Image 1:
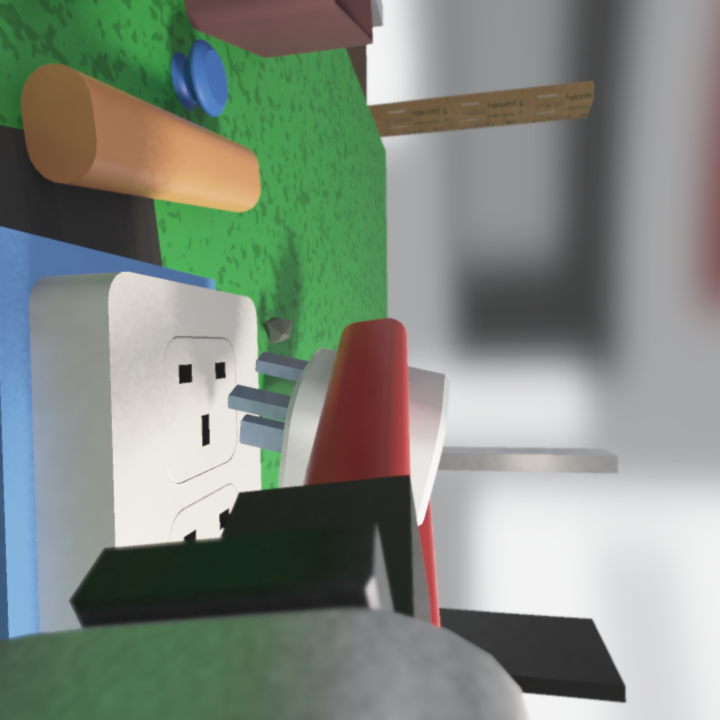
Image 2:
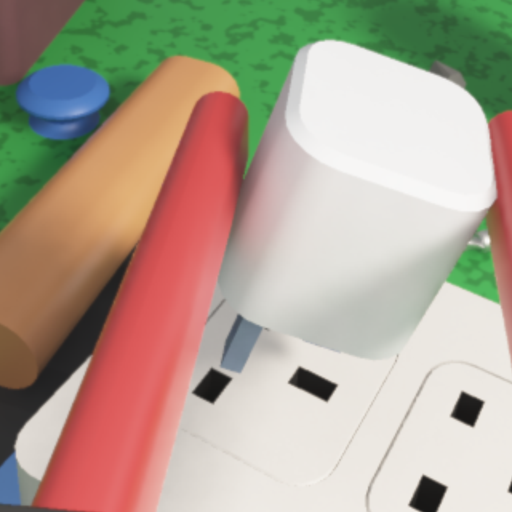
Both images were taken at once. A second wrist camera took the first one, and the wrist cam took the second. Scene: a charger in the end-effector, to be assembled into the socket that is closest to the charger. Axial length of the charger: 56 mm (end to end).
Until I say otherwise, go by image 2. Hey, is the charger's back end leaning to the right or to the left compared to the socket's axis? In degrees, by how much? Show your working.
Tip at (285, 329)
50 mm back along its center line: (383, 139)
If it were straight, that would be at (310, 123)
The difference has a component of 74.3 px to the right
At about 5.85 px/mm, that's 74.3 / 5.85 = 12.7 mm
Its back end leans asin(12.7 / 50) = 15° that way, so its tip points to the left
=> right, 15 deg
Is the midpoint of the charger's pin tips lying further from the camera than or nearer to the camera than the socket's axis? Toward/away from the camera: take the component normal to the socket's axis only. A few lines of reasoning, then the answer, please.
Image 2: tip at (285, 329), socket at (280, 368)
Image 1: tip at (243, 406), socket at (205, 404)
Let g be the gap along the axis, d the offset away from image 2's camera, and s the offset to the right in image 2
s ≈ 0.1 mm
In image 2 it looks 7.2 mm out along the axis: 0.65 g + 0.76 d = 7.2
In image 1 it looks 10.7 mm out along the axis: 0.89 g + 0.39 d + 0.22 s = 10.7
Solving: g = 12.5 mm, d = -1.3 mm
=> nearer
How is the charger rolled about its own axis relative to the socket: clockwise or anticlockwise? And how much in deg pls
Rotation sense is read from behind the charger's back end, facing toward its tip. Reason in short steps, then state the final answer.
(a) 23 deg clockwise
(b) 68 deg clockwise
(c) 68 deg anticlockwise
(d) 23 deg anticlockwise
Across its tip, its midline runs from (230, 311) to (340, 347)
Matched to the socket, that would run from (238, 296) to (334, 363)
So it's rolled about 23° anticlockwise
=> d
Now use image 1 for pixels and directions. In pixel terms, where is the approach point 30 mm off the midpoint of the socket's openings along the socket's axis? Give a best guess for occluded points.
(303, 404)
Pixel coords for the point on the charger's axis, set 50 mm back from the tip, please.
(414, 445)
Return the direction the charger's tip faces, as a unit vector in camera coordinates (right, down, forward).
[-0.97, -0.21, 0.09]
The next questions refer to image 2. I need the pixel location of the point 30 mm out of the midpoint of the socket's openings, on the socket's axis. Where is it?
(293, 259)
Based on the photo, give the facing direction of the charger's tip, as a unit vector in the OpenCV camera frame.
[-0.35, 0.80, 0.49]
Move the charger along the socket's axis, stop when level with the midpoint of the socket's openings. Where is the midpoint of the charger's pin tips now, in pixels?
(280, 371)
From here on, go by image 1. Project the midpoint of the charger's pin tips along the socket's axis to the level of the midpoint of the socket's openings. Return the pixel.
(203, 406)
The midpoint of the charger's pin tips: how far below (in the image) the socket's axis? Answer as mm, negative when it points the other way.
0.6
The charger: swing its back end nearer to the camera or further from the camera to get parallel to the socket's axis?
nearer
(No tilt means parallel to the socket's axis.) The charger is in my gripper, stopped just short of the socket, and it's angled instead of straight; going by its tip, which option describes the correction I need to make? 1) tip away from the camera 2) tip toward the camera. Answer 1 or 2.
1
